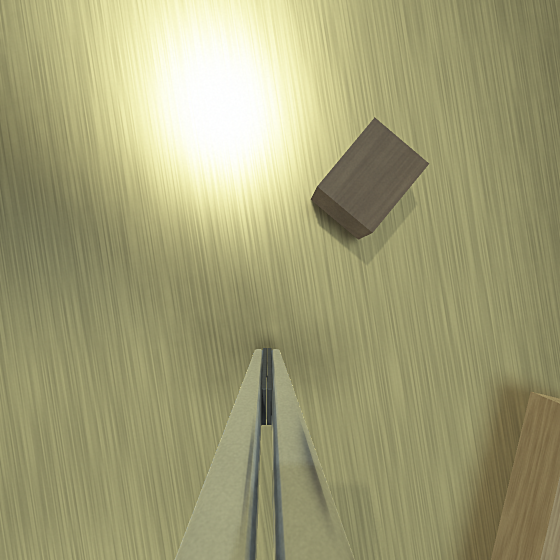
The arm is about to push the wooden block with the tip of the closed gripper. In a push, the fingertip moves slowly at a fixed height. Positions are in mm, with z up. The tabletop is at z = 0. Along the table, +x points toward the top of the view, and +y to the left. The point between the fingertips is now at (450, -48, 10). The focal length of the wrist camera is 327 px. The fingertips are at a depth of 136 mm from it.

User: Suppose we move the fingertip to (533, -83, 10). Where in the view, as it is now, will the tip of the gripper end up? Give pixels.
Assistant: (349, 165)

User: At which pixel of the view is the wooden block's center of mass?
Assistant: (366, 182)

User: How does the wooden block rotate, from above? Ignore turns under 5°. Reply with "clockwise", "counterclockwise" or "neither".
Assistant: clockwise

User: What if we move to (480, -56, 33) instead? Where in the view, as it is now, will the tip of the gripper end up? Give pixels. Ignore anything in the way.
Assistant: (288, 294)
